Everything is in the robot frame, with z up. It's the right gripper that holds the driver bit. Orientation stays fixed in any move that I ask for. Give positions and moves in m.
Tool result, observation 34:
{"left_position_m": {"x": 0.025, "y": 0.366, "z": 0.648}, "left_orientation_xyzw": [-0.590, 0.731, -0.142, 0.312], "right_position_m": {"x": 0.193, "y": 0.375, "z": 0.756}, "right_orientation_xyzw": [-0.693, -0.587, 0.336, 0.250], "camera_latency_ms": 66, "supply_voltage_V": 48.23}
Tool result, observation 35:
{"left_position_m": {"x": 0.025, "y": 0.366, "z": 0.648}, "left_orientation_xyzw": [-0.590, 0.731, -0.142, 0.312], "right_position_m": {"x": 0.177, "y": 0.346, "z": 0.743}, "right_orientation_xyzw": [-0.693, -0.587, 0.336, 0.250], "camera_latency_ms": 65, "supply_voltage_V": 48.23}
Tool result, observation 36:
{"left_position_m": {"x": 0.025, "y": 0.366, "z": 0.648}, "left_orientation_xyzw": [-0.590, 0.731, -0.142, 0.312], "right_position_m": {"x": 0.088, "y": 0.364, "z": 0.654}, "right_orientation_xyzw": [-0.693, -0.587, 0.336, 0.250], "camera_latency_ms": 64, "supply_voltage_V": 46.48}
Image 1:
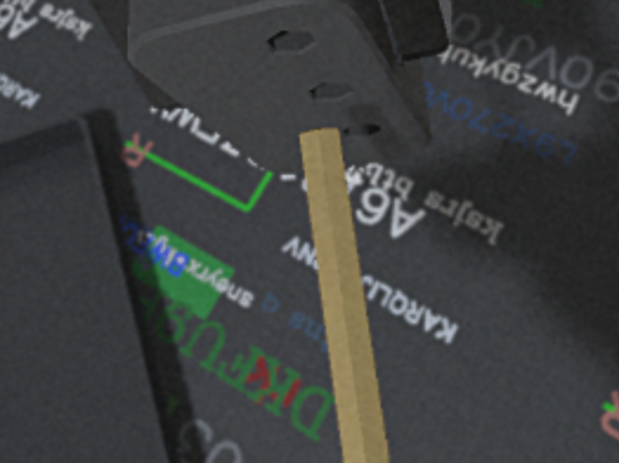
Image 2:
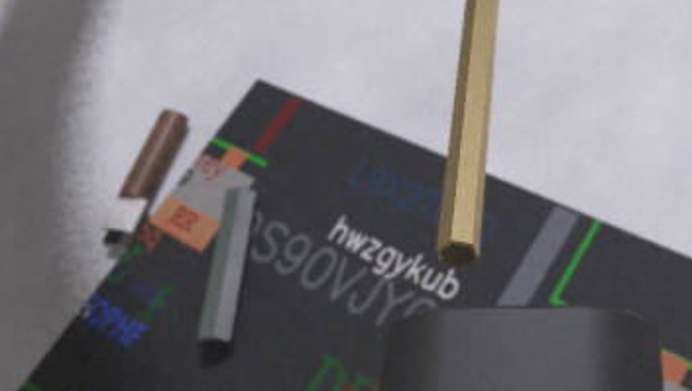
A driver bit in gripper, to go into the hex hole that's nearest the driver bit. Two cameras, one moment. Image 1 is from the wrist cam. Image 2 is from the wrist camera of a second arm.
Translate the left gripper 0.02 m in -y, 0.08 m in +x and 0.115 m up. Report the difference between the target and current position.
{"x": 0.080, "y": -0.020, "z": 0.115}
